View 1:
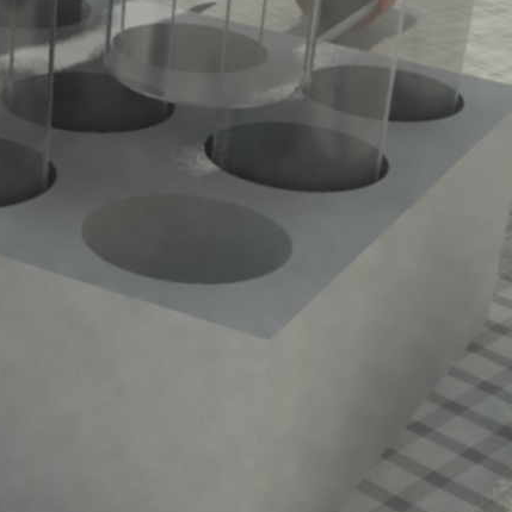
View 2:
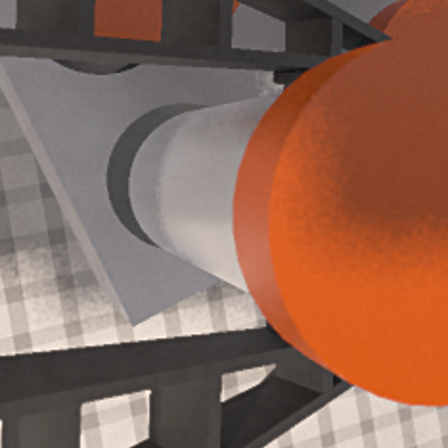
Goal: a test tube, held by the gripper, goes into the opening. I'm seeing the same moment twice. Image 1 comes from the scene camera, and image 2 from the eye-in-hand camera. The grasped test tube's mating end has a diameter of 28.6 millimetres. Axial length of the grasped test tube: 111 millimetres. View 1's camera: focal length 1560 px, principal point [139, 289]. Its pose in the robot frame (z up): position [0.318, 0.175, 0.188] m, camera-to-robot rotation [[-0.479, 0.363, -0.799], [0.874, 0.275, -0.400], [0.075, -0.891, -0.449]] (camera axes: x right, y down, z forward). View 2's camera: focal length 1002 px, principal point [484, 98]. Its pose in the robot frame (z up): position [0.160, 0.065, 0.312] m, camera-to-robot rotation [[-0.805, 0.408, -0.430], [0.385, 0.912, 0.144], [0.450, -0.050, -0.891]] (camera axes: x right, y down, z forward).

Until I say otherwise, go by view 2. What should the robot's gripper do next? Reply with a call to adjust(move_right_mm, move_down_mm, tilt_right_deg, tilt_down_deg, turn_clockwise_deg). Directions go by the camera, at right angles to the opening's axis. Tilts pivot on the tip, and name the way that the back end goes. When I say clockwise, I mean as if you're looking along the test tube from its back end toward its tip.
adjust(0.4, -0.9, 0, 0, 0)
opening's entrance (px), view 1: [186, 236]
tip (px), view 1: [204, 76]
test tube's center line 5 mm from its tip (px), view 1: [208, 41]
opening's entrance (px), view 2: [184, 176]
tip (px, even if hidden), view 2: [206, 184]
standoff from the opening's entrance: 25 mm
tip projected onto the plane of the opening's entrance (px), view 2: [182, 181]
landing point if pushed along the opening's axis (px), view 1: [188, 239]
